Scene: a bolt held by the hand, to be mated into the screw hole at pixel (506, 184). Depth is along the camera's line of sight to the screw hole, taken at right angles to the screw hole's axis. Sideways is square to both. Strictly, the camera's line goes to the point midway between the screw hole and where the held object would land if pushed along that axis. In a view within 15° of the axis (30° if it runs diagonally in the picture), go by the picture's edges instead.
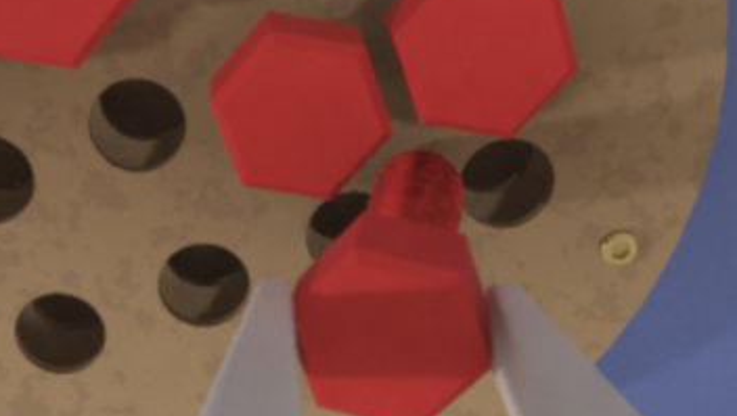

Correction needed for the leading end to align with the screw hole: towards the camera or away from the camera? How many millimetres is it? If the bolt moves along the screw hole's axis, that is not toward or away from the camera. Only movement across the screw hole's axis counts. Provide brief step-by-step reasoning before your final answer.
Leading end at x=419, y=189, screw hole at x=506, y=184
Gap along the axis ≈ 2.3 mm
Pushed straight in, it lands at x=417, y=183
Its miss has a component of 39.3 px towards the camera
Scale that way ≈ 6.81 px/mm
Offset = 39.3 / 6.81 = 5.8 mm
Answer: 5.8 mm away
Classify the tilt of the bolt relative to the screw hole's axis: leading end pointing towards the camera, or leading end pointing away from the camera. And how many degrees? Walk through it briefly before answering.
Leading end at x=419, y=189
30 mm back along its center line: x=400, y=278
If it were straight, that would be at x=455, y=282
The difference has a component of 24.1 px towards the camera
At about 8.04 px/mm, that's 24.1 / 8.04 = 3.0 mm
Its rear end leans asin(3.0 / 30) = 6° that way, so its leading end points away from the camera
Answer: 6 degrees away
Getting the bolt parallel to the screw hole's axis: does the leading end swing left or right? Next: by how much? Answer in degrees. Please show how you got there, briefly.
Leading end at x=419, y=189
30 mm back along its center line: x=400, y=278
If it were straight, that would be at x=455, y=282
The difference has a component of 47.8 px left
At about 8.97 px/mm, that's 47.8 / 8.97 = 5.3 mm
Its rear end leans asin(5.3 / 30) = 10° that way, so its leading end points right
Answer: 10 degrees left
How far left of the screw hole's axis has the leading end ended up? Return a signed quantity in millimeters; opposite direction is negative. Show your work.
Leading end at x=419, y=189, screw hole at x=506, y=184
Gap along the axis ≈ 2.3 mm
Pushed straight in, it lands at x=417, y=183
Its miss has a component of 80.6 px left
Scale that way ≈ 7.51 px/mm
Offset = 80.6 / 7.51 = 10.7 mm
Answer: 10.7
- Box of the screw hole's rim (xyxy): [459, 138, 554, 228]
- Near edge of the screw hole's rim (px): x=487, y=143
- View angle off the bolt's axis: 20 degrees
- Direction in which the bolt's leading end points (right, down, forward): [0.20, -0.41, 0.89]
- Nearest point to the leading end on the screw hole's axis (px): x=510, y=190
